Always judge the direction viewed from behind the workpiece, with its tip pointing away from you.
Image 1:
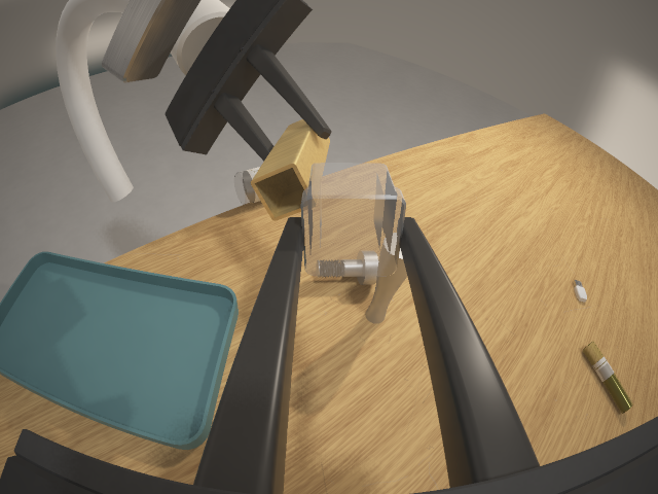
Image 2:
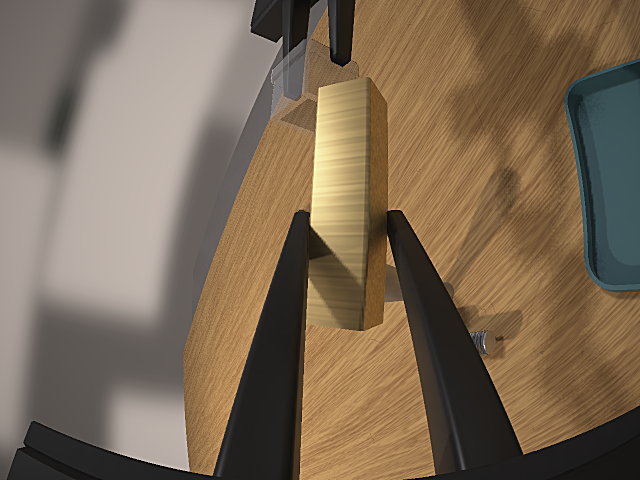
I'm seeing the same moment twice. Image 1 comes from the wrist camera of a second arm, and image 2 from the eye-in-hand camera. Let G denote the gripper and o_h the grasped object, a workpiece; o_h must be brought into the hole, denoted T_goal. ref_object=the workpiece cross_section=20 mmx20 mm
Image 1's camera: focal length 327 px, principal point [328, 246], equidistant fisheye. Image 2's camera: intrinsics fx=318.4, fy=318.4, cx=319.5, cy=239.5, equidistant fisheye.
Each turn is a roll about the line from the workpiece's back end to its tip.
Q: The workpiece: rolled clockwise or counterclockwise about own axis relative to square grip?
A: counterclockwise
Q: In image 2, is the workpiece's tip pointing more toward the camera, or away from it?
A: away
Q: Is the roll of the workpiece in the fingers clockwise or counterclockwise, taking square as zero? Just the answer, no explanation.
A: counterclockwise
